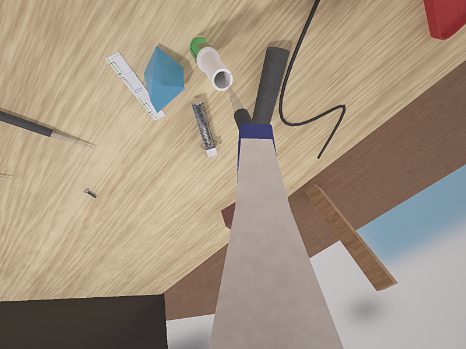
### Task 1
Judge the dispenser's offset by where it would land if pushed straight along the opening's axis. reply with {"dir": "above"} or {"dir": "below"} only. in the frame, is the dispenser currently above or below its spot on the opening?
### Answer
{"dir": "above"}
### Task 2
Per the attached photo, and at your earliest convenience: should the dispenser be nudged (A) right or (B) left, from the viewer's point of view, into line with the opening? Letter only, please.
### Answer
B
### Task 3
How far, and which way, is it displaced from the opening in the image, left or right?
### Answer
2 mm right
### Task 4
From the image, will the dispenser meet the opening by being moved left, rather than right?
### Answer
Yes
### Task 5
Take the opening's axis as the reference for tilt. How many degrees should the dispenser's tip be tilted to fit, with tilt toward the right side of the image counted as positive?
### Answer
-3.8°
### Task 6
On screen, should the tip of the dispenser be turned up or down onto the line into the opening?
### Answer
down
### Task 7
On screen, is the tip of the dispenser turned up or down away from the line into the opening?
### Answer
up
